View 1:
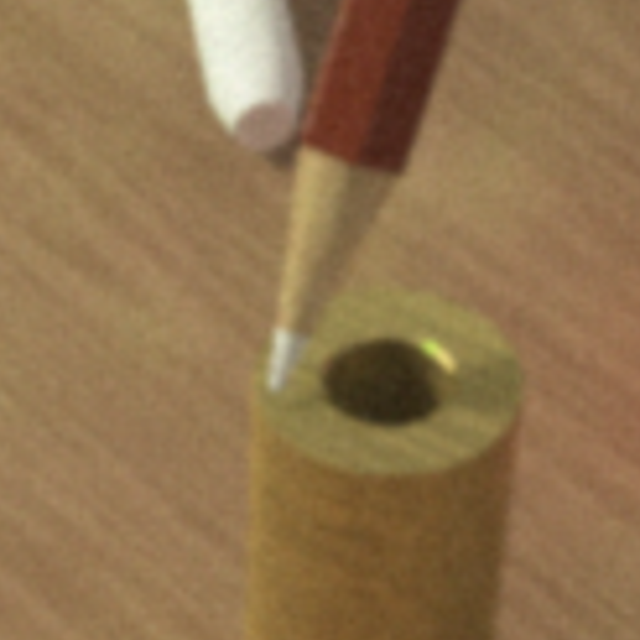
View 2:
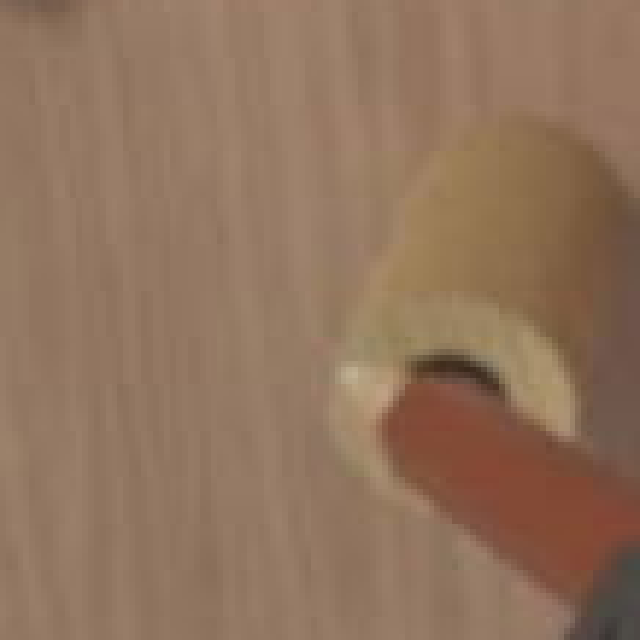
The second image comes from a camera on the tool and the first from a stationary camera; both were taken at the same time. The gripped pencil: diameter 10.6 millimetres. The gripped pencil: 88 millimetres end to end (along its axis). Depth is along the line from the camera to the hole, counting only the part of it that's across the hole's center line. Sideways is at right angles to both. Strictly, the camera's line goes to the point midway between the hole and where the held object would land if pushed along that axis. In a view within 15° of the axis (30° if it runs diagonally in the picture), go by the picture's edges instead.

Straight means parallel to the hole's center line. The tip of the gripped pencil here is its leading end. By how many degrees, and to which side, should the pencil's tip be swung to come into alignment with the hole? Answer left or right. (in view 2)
24 degrees, right
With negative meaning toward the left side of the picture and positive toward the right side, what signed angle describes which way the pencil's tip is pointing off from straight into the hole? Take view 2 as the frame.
-24°
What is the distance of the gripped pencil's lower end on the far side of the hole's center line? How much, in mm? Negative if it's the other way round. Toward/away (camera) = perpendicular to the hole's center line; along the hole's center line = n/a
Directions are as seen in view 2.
-0.6
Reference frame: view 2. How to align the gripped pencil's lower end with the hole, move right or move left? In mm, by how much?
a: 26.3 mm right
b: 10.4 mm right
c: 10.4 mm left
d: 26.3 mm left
b
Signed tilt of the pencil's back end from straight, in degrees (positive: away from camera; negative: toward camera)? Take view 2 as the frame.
-24°
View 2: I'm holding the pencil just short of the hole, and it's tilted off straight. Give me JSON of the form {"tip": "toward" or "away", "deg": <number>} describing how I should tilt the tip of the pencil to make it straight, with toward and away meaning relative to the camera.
{"tip": "toward", "deg": 24}
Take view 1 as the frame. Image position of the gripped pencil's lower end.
(276, 388)
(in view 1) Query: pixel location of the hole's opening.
(387, 379)
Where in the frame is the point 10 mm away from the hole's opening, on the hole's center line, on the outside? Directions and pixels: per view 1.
(394, 296)
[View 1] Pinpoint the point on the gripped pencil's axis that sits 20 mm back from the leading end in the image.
(345, 173)
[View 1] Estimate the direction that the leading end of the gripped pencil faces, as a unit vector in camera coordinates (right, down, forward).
[-0.27, 0.88, 0.38]
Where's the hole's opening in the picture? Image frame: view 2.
(450, 408)
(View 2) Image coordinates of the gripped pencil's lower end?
(348, 371)
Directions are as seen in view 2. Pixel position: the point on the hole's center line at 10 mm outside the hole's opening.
(433, 459)
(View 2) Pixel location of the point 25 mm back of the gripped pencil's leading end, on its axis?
(445, 438)
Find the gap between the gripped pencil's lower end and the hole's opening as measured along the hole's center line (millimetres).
1.3
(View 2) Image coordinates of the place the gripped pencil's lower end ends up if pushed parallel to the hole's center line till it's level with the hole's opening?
(351, 365)
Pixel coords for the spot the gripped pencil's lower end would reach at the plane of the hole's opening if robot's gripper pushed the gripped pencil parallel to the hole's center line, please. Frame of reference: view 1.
(275, 399)
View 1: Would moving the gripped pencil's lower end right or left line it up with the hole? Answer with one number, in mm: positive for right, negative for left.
9.9
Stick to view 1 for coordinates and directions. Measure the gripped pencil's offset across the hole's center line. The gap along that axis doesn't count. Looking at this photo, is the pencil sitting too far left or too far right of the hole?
It's sitting too far left.
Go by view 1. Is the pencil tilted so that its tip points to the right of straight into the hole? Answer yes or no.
no
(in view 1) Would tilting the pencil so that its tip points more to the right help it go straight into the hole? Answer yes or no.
yes
